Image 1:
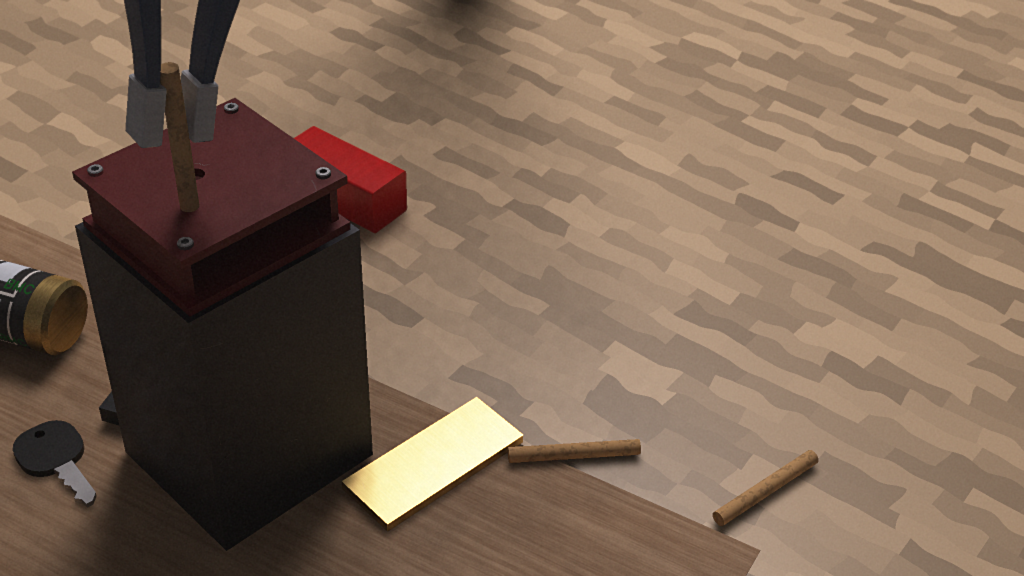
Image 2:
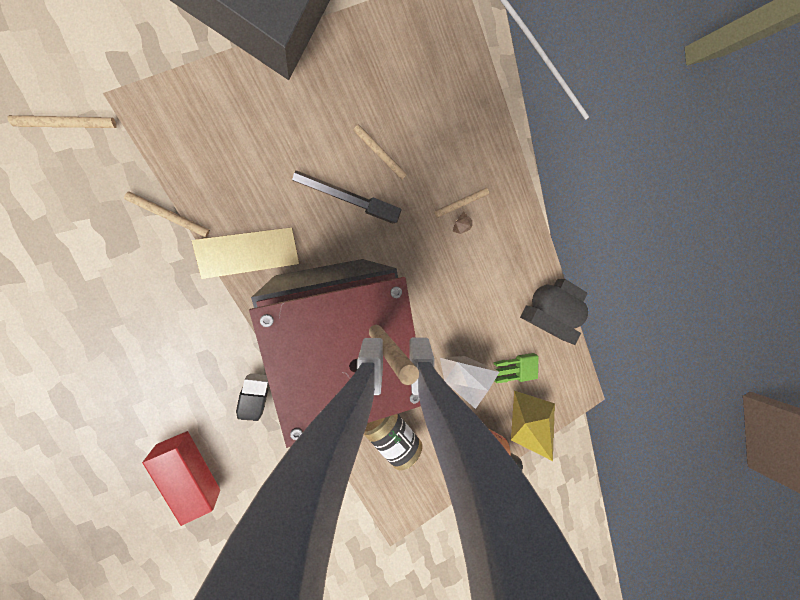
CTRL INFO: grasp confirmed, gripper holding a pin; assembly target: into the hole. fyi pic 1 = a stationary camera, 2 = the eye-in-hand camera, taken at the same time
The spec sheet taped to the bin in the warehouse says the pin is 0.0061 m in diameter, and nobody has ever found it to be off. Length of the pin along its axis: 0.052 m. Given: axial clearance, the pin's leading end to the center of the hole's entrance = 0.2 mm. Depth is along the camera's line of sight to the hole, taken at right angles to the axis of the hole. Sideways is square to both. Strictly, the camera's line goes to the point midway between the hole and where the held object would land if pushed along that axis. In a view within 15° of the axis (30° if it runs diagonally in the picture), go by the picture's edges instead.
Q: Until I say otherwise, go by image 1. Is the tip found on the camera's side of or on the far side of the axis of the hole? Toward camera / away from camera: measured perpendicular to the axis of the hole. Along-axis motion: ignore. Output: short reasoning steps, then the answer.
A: Image 1: tip at [189, 206], hole at [195, 174]
Image 2: tip at [375, 331], hole at [356, 365]
Let g be the gap along the axis, d the offset away from image 1's camera, and s the offset to the right in image 1
s ≈ -3.2 mm
In image 1 it looks -9.8 mm out along the axis: 0.81 g + 0.59 d = -9.8
In image 2 it looks 13.0 mm across the axis (right is positive): -0.62 d - 0.78 s = 13.0
Solving: g = 0.2 mm, d = -16.9 mm
Final answer: camera's side

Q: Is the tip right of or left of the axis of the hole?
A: left

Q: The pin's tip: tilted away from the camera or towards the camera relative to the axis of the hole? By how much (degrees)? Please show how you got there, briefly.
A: Tip at [189, 206]
50 mm back along its center line: [168, 72]
If it were straight, that would be at [168, 72]
The difference has a component of 0.0 px away from the camera
At about 1.82 px/mm, that's 0.0 / 1.82 = 0.0 mm
Its tail end leans asin(0.0 / 50) = 0° that way
Final answer: 0°
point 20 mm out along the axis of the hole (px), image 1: [187, 123]
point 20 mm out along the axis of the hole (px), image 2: [363, 383]
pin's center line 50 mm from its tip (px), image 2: [407, 373]
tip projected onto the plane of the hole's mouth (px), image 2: [375, 331]
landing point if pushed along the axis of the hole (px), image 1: [189, 206]
